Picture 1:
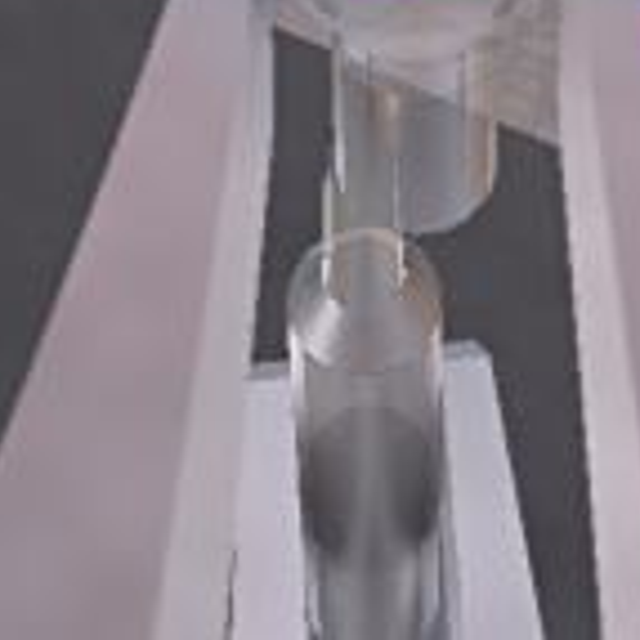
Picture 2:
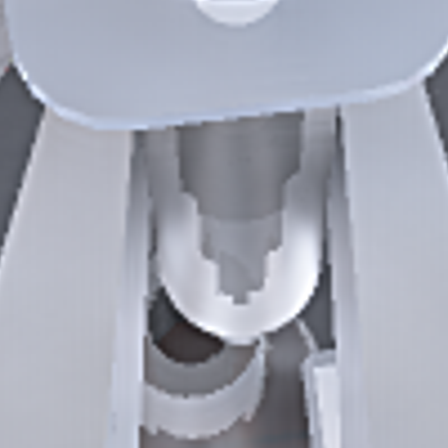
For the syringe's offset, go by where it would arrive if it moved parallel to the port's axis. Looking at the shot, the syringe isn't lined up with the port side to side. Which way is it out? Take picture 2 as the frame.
Right
